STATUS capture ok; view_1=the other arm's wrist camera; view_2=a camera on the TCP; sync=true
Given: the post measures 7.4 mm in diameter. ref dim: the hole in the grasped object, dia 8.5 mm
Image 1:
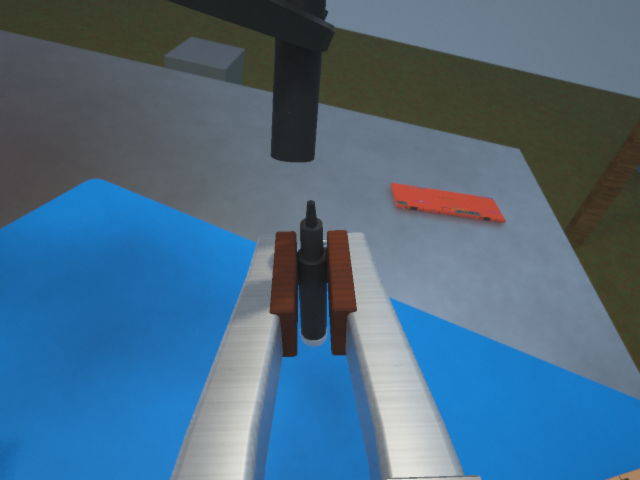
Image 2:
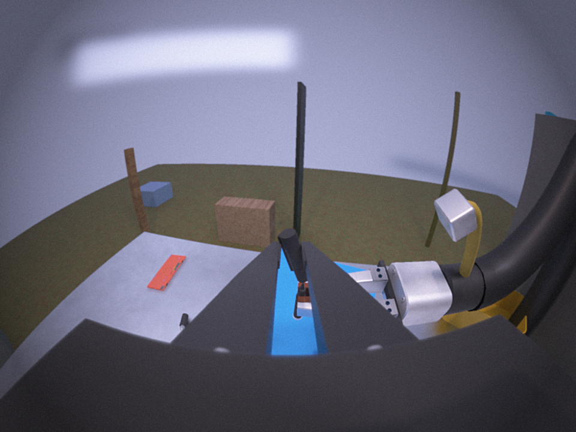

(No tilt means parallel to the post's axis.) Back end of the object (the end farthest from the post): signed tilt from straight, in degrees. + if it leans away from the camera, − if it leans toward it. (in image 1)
19°
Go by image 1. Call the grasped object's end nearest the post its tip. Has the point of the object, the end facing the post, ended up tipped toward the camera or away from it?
Toward the camera
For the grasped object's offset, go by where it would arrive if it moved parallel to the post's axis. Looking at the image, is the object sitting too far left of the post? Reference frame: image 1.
Yes
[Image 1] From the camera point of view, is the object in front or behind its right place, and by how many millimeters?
Behind, 1 mm
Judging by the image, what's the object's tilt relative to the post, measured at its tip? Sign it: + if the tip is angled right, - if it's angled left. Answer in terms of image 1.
-6°
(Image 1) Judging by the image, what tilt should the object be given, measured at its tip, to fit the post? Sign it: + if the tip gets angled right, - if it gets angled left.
6°
